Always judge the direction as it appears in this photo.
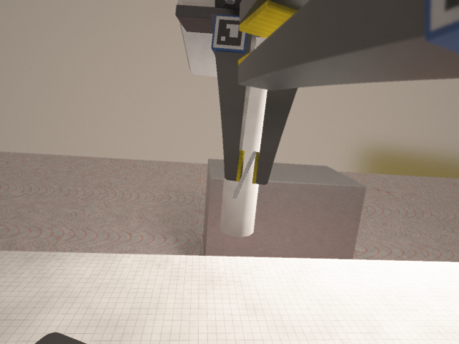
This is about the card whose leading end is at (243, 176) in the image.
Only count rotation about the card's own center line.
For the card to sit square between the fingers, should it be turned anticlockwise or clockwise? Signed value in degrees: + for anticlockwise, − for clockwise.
18
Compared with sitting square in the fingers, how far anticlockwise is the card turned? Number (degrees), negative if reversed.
-18
